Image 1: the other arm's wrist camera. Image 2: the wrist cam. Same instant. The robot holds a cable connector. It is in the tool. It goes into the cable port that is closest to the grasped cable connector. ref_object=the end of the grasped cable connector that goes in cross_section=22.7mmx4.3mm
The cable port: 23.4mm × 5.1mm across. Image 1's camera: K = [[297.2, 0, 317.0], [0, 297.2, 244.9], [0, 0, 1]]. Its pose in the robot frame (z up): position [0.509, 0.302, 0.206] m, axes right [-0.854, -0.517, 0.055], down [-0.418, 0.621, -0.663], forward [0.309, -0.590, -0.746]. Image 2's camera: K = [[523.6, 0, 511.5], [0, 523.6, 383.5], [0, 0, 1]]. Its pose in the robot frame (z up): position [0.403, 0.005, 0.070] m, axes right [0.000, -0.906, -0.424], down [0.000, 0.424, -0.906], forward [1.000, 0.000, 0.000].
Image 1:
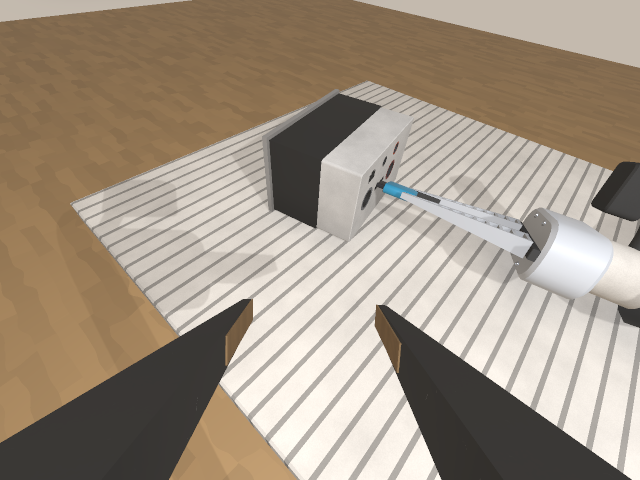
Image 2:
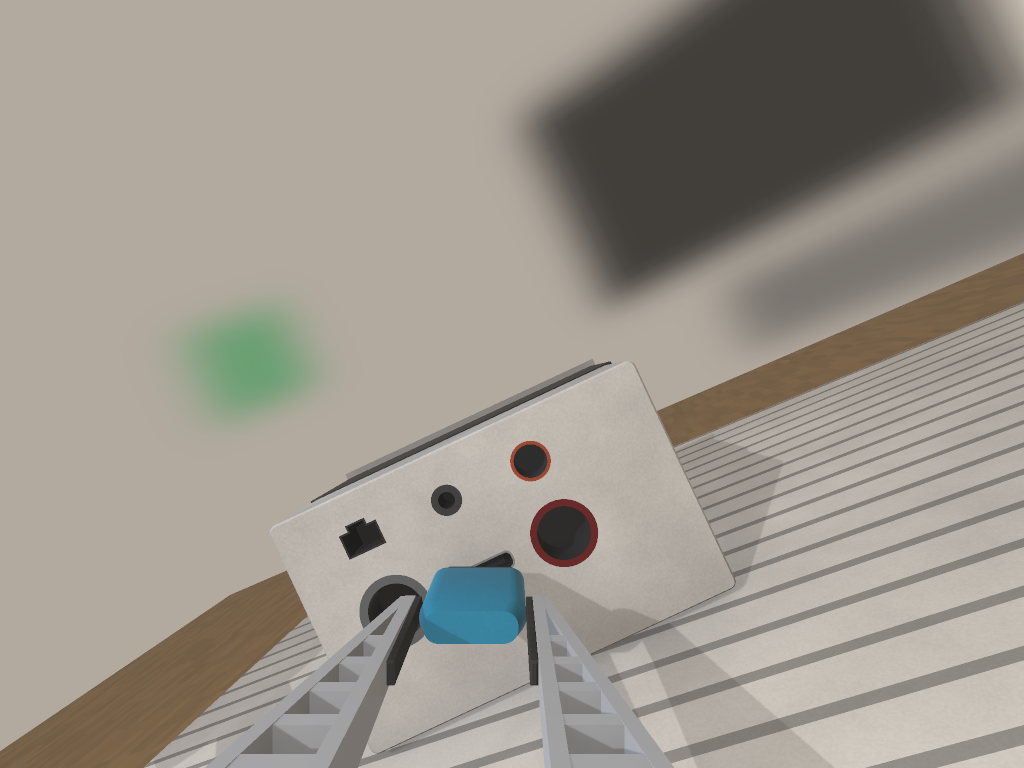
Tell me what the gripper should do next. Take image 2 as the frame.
Turn the cable connector 25.1 deg counterclockwise, as seen from its back end. Then guide it straight in.

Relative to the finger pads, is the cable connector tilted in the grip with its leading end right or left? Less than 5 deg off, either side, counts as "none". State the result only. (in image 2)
none
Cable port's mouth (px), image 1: (379, 183)
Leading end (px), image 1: (379, 183)
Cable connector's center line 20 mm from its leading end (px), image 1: (396, 190)
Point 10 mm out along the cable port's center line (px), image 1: (387, 186)
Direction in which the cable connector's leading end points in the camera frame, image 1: [-0.85, -0.42, 0.31]
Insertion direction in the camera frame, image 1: [-0.85, -0.42, 0.31]
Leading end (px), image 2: (480, 572)
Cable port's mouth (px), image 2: (480, 572)
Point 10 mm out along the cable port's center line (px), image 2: (478, 583)
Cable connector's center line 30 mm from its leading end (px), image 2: (473, 611)
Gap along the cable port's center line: 0.1 mm
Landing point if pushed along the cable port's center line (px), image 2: (480, 572)
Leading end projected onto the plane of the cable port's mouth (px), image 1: (379, 183)
